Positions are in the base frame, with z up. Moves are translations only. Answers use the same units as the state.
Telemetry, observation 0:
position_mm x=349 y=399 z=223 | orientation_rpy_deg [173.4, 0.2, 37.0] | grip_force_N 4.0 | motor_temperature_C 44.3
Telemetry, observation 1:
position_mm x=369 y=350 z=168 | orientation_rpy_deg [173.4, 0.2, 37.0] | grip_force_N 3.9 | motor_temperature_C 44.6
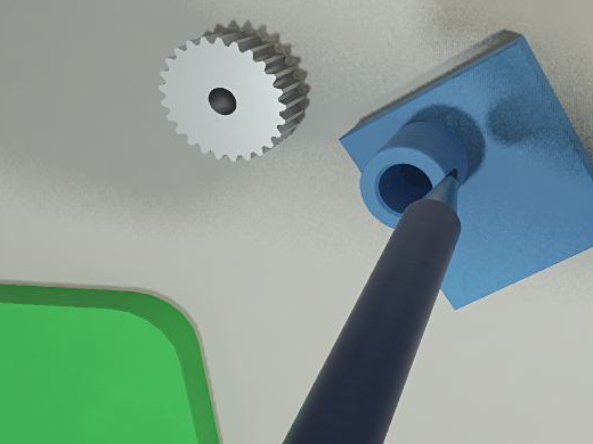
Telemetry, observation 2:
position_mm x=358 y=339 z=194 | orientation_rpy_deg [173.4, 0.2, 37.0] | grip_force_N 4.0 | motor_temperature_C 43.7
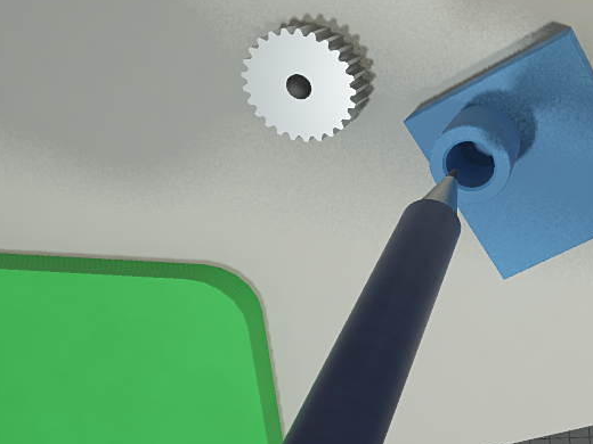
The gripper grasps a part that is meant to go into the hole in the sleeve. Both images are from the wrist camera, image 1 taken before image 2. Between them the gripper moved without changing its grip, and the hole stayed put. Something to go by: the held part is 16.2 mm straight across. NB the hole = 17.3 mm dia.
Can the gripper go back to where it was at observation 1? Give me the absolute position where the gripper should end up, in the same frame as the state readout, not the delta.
x=369 y=350 z=168
